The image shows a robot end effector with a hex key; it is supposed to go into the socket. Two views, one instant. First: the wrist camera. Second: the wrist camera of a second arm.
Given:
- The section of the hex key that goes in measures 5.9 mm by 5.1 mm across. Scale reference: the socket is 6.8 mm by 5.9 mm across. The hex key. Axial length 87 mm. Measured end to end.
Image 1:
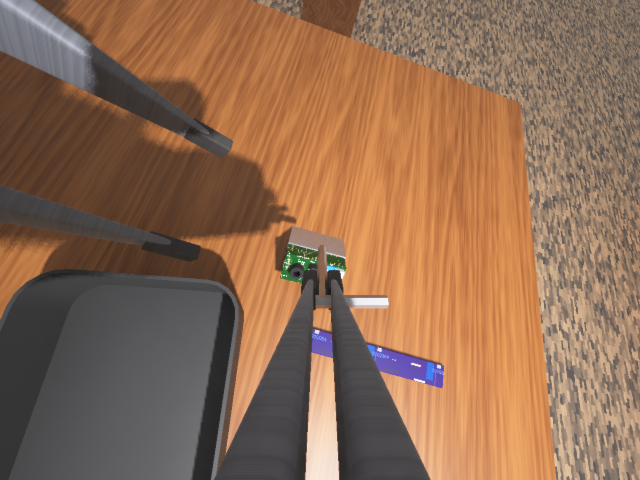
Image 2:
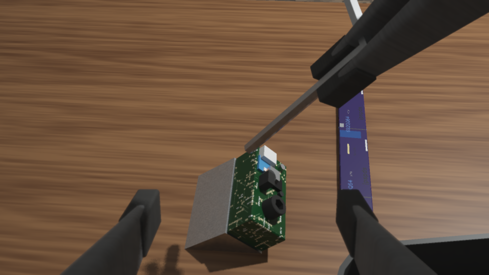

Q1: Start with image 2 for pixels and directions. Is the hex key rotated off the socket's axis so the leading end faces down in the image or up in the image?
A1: Down
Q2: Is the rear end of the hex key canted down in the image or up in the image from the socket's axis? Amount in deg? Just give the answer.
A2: Up, 5°
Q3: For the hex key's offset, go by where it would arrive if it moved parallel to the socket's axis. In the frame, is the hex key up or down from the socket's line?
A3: It's up from the line in the frame.
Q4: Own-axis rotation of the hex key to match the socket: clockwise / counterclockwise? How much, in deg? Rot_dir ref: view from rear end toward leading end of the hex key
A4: Unclear from this view: probably between 36° clockwise and 1° counterclockwise. I'd look again from closer, or from another side.
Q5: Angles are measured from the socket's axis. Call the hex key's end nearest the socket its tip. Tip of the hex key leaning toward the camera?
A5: No
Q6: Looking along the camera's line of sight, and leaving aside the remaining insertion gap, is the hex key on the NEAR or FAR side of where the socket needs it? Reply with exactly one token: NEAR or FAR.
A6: NEAR
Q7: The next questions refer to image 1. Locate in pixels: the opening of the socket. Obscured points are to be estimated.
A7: (296, 273)
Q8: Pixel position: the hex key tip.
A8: (322, 248)
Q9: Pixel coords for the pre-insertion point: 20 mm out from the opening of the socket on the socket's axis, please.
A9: (294, 287)
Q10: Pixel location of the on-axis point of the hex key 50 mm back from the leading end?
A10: (322, 272)
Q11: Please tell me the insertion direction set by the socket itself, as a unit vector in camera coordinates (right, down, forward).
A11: [-0.01, -0.42, 0.91]
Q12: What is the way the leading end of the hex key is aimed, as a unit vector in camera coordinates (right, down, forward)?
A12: [0.01, -0.26, 0.97]
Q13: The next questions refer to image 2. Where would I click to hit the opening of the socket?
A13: (279, 204)
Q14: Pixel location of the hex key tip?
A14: (248, 149)
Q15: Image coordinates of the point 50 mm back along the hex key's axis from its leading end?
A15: (311, 95)
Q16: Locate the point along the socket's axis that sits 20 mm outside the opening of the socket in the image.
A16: (307, 189)
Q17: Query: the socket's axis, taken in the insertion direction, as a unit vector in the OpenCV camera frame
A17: [-0.69, 0.47, 0.56]
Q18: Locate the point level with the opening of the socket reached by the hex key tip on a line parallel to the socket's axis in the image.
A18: (236, 156)
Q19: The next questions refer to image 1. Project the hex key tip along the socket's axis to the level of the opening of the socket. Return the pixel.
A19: (322, 243)
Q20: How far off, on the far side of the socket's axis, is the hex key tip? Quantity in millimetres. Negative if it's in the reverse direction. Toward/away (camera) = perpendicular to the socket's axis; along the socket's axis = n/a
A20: -30
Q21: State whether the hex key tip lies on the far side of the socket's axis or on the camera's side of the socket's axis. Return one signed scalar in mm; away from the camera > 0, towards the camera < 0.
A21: -30
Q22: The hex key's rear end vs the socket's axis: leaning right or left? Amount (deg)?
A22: Left, 2°
